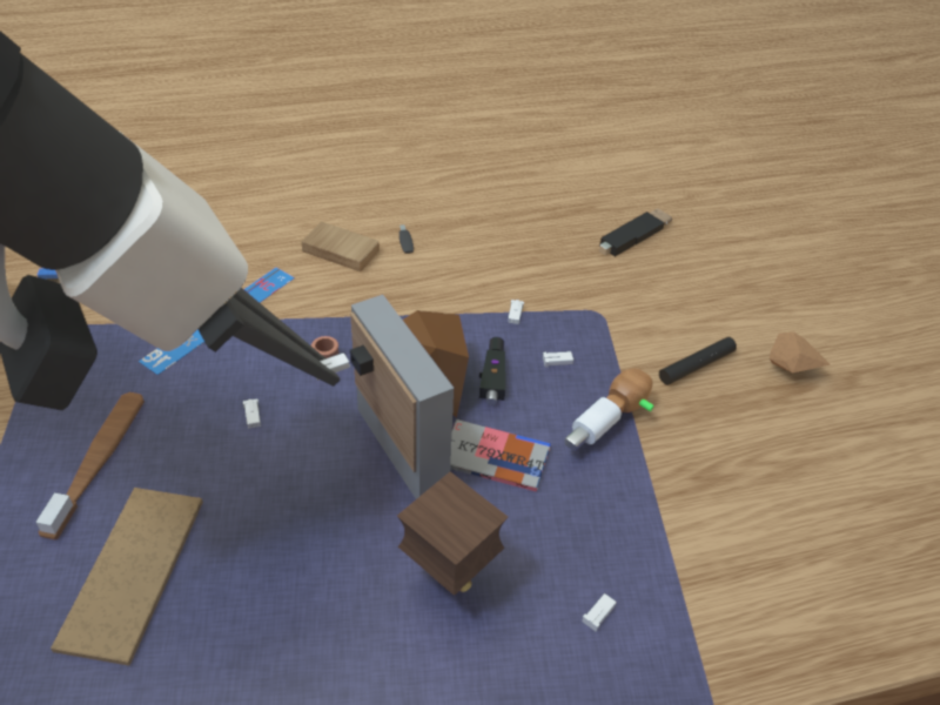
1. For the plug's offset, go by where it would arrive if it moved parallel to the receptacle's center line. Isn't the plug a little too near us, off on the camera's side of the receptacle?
Yes
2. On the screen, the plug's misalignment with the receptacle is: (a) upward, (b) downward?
(a) upward
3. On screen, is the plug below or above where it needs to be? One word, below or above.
above
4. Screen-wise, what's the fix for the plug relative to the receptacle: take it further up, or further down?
Take it further down on the screen.
